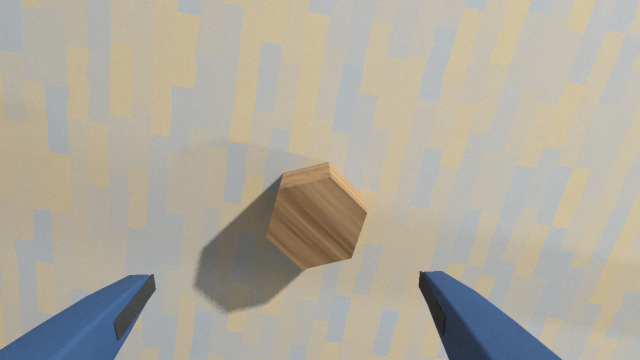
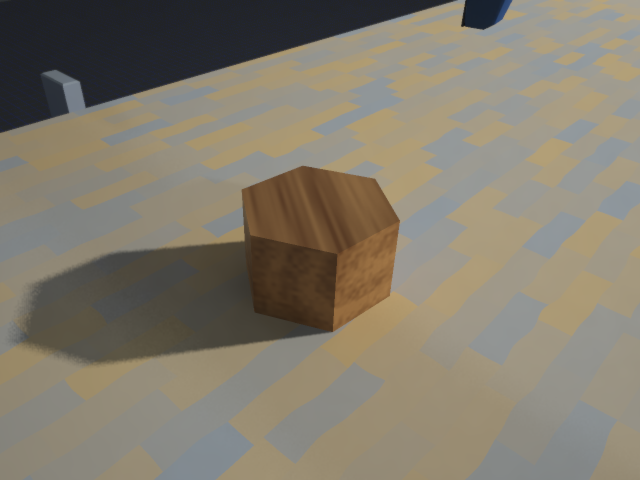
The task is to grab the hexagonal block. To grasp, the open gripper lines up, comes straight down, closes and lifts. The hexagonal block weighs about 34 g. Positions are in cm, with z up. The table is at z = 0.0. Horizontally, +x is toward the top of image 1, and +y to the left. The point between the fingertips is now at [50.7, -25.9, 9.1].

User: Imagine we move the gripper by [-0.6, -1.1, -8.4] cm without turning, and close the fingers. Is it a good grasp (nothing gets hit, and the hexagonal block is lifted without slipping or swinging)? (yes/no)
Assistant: yes

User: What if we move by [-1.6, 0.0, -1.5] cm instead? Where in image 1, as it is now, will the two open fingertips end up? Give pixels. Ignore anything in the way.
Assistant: [176, 296] and [405, 293]

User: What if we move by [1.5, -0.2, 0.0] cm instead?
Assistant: [155, 242] and [428, 239]
